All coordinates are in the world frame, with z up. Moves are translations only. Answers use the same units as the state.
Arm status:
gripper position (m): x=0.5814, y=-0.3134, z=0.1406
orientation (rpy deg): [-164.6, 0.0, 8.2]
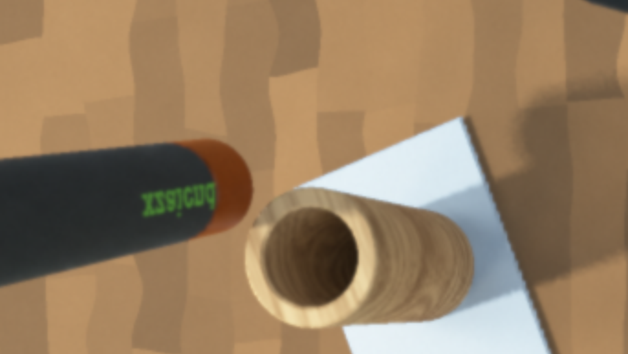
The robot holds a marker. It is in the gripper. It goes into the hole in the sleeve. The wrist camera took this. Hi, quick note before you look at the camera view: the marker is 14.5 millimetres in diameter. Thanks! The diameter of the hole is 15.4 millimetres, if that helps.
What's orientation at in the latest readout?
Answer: [-164.6, 0.0, 8.2]

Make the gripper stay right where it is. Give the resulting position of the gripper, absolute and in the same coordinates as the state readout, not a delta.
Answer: x=0.5814, y=-0.3134, z=0.1406
